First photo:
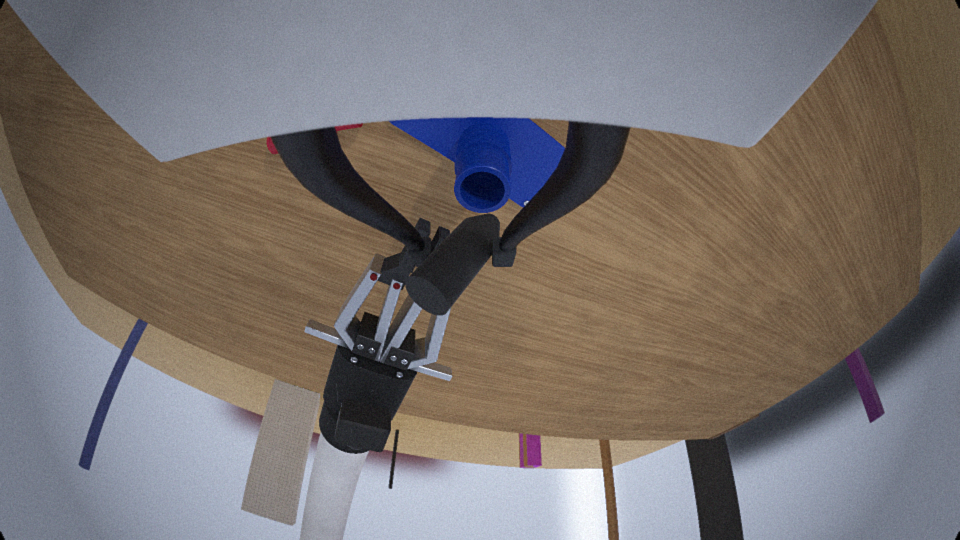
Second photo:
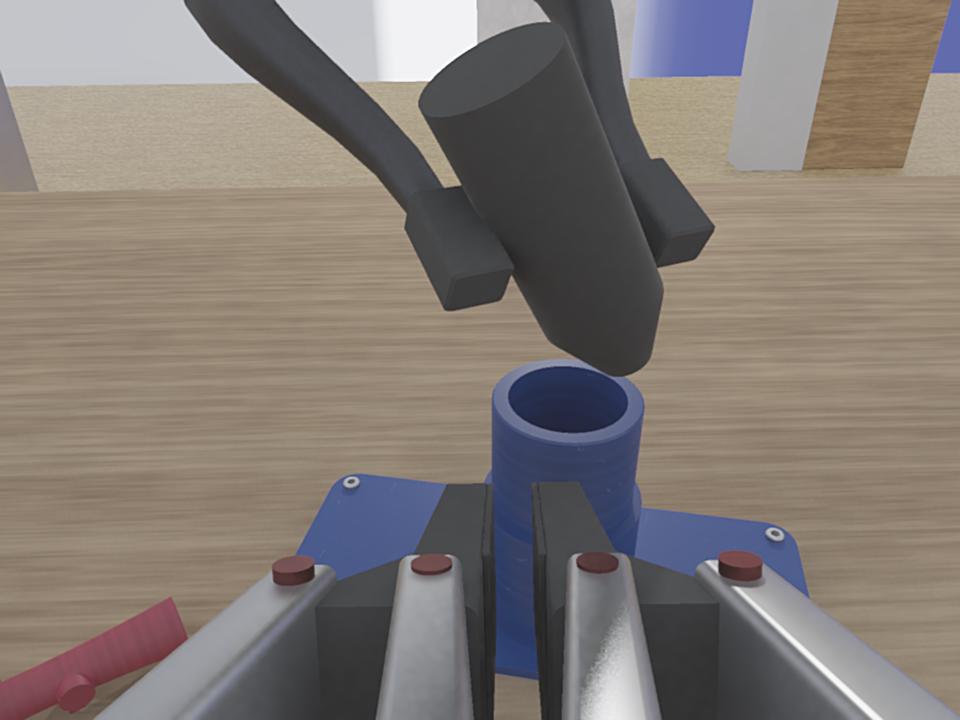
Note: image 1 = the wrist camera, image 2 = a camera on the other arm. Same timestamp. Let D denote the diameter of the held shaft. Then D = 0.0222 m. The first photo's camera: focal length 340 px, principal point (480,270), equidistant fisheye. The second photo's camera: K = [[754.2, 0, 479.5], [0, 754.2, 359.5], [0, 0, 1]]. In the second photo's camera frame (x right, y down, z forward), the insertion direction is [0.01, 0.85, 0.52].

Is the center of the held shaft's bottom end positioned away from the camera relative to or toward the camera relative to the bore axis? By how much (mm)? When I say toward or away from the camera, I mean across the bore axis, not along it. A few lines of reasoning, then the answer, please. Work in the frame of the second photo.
The second photo: tip at (624,355), bore at (567,397)
The first photo: tip at (491,221), bore at (482,190)
Let g be the gap along the axis, d the offset away from the second photo's camera, and s the offset to the right in the second photo
s ≈ 10.2 mm
In the second photo it looks 8.4 mm out along the axis: 0.83 g + 0.56 d - 0.02 s = 8.4
In the first photo it looks 16.2 mm out along the axis: 0.55 g - 0.68 d + 0.48 s = 16.2
Solving: g = 14.0 mm, d = -5.3 mm
So: toward, 5.3 mm
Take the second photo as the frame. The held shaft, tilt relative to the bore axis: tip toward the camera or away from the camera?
away
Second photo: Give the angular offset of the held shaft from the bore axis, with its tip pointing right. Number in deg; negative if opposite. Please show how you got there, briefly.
Tip at (624,355)
50 mm back along its center line: (516,124)
If it were straight, that would be at (656,69)
The difference has a component of 132.5 px left
At about 6.86 px/mm, that's 132.5 / 6.86 = 19.3 mm
Its back end leans asin(19.3 / 50) = 23° that way, so its tip points right
So: 23
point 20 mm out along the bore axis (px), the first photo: (481,212)
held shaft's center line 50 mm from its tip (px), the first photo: (438,282)
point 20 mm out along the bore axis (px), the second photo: (573,309)
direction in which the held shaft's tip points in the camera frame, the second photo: [0.43, 0.66, 0.62]
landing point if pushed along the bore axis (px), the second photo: (618,417)
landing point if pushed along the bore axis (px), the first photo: (491,206)
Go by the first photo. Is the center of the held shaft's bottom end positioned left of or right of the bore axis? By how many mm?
right, 5.0 mm
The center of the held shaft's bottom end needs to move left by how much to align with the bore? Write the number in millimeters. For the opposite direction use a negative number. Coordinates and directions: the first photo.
5.0
